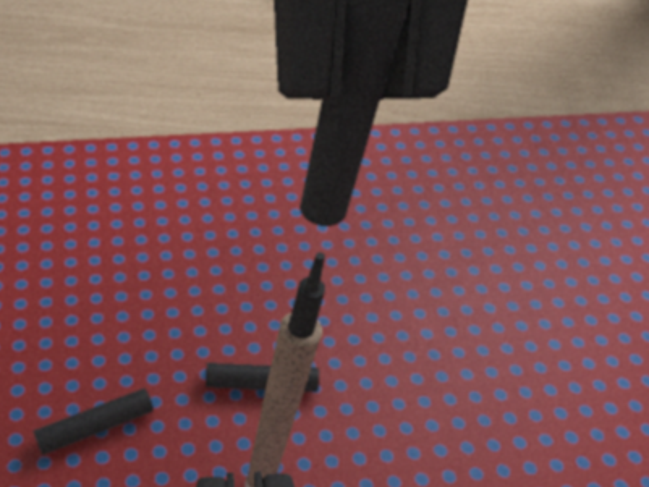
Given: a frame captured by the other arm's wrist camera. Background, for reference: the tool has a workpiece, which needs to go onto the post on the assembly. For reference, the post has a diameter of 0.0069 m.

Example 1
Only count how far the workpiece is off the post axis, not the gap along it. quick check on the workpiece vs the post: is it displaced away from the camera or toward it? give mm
away from the camera, 12.8 mm
